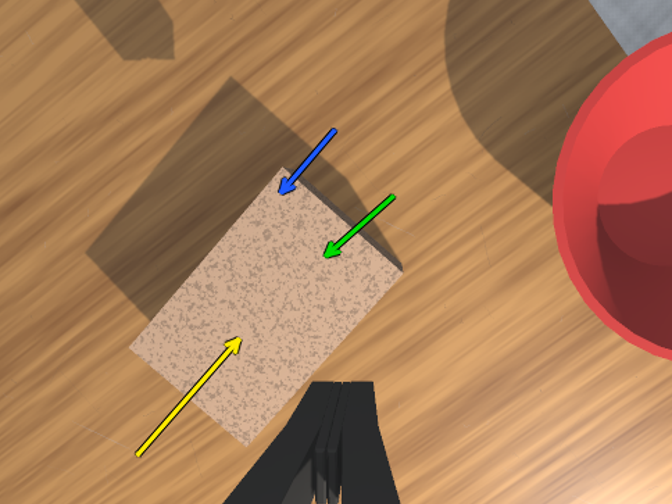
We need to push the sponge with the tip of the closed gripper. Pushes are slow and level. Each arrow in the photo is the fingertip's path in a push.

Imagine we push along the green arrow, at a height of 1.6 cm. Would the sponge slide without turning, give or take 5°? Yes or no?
Yes
